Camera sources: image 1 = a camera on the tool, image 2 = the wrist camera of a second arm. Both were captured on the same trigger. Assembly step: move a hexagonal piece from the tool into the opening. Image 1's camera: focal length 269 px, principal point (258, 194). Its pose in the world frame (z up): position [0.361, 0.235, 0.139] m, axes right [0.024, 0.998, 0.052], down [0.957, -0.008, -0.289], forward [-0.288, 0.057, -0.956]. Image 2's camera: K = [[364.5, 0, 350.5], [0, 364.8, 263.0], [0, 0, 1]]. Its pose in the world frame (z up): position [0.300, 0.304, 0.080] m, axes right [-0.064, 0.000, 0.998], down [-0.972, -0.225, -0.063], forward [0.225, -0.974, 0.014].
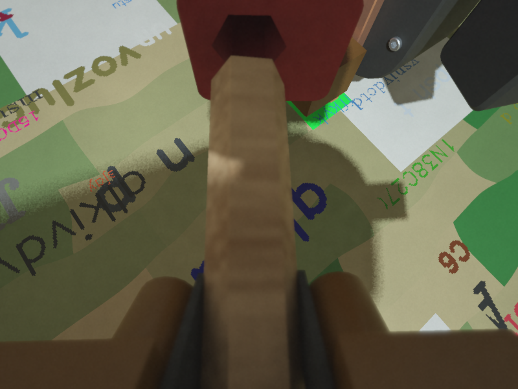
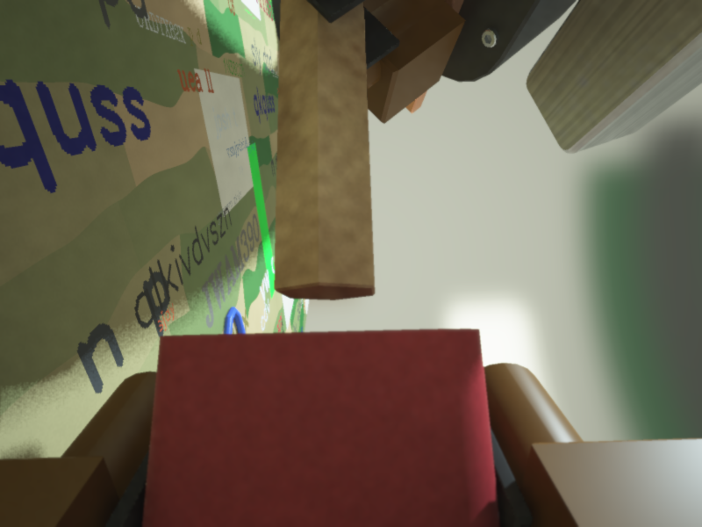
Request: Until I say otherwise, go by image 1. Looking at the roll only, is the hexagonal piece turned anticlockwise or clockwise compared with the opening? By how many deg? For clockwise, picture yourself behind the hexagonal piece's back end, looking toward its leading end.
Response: clockwise, 5°
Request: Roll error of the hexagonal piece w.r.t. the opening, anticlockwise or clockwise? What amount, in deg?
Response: clockwise, 5°
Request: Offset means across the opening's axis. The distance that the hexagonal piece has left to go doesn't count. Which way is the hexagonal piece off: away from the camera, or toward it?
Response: away
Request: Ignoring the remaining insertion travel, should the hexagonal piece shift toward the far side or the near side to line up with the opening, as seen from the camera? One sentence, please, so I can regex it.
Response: It should shift toward the near side.
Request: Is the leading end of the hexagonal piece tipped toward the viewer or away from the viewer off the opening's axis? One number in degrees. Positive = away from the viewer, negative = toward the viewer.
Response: 0
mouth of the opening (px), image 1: (249, 46)
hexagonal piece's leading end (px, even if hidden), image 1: (248, 81)
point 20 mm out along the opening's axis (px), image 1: (250, 107)
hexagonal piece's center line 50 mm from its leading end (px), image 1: (251, 267)
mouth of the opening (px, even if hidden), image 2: (351, 337)
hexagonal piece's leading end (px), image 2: (327, 293)
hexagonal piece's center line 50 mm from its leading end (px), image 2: (325, 65)
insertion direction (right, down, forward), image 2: [0.02, 0.97, -0.23]
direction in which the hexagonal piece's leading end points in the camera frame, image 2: [0.02, 0.97, -0.22]
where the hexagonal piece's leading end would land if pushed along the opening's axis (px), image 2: (328, 338)
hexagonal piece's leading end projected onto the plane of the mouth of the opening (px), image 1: (248, 58)
